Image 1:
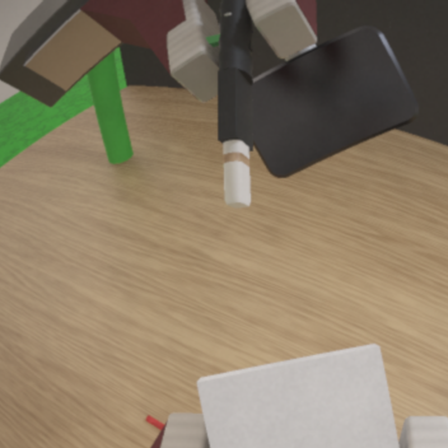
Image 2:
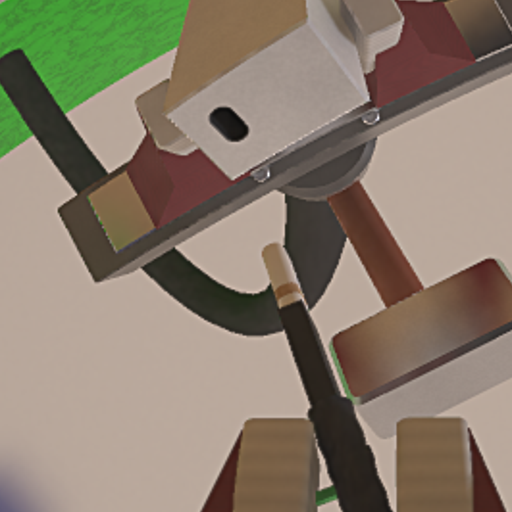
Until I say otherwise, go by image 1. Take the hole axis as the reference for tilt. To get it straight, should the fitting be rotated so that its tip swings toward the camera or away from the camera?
Toward the camera
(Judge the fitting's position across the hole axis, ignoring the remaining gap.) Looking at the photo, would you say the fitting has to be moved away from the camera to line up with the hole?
Yes
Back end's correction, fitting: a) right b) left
b
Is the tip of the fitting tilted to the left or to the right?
The tip is tilted to the left.
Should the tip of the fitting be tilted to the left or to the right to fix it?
The tip should be tilted to the right.
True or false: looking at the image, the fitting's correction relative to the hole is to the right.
False
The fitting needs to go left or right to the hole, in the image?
Left
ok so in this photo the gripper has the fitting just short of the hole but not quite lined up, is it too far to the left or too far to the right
too far to the right
